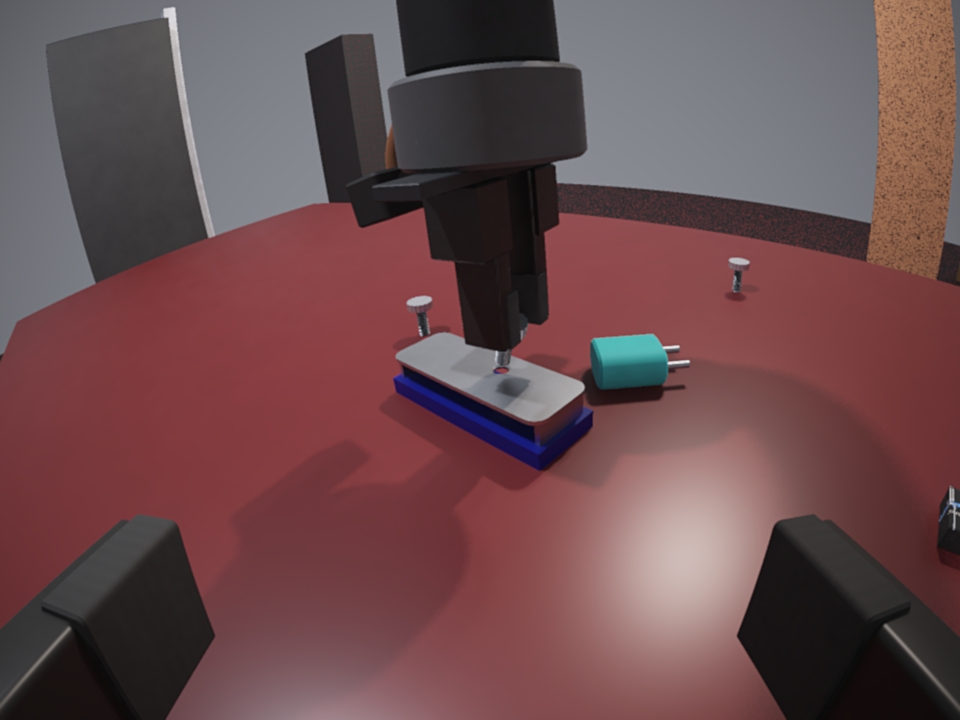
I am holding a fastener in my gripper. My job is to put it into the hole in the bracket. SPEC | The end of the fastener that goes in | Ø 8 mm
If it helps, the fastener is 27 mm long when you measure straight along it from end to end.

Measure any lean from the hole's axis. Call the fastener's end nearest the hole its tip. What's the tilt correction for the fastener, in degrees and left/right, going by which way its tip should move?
11° right
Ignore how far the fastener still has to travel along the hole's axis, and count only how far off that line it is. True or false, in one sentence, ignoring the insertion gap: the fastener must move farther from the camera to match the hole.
True, it must move farther from the camera.
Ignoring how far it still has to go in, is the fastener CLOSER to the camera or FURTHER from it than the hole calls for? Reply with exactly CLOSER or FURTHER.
CLOSER
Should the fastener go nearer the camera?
No
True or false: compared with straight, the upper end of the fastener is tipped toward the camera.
True
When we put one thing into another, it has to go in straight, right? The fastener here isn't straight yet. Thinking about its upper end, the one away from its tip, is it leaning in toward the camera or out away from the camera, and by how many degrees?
In toward the camera, 14 degrees.
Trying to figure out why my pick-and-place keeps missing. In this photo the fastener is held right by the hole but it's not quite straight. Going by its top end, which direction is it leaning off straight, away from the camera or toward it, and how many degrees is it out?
Toward the camera, 14°
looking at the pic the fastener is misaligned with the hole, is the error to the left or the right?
to the right
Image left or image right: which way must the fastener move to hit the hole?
Image left
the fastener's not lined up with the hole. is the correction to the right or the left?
to the left
